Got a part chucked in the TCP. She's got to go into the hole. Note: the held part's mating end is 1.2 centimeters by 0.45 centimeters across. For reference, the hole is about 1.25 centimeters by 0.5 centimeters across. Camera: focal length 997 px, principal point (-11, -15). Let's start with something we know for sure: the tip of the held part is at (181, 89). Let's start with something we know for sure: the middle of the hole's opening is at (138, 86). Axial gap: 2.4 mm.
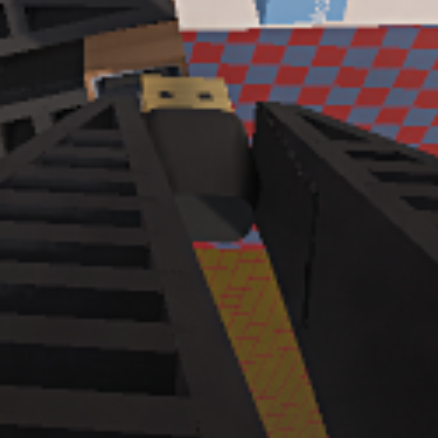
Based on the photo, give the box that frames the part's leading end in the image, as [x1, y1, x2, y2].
[138, 74, 224, 105]

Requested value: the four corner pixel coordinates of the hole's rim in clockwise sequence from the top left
(93, 79), (178, 65), (183, 94), (99, 107)

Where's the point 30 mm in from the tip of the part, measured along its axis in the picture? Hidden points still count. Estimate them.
(204, 216)

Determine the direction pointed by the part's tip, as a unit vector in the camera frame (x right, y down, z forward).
[0.08, -0.40, 0.91]

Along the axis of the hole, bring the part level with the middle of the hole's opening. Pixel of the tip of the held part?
(179, 81)

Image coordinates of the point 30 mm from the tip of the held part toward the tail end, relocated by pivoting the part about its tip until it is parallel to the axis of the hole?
(204, 218)

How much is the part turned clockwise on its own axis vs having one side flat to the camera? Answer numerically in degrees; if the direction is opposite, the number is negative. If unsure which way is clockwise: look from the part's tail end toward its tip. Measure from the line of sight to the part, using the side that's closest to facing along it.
14

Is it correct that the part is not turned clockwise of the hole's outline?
No

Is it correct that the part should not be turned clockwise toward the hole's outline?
Yes

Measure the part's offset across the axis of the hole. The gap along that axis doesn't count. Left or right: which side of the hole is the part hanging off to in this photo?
right

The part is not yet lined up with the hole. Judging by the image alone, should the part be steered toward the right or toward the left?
Toward the left

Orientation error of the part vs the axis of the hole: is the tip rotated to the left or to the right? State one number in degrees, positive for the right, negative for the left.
0

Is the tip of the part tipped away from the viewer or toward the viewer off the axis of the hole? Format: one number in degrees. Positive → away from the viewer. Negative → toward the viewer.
0
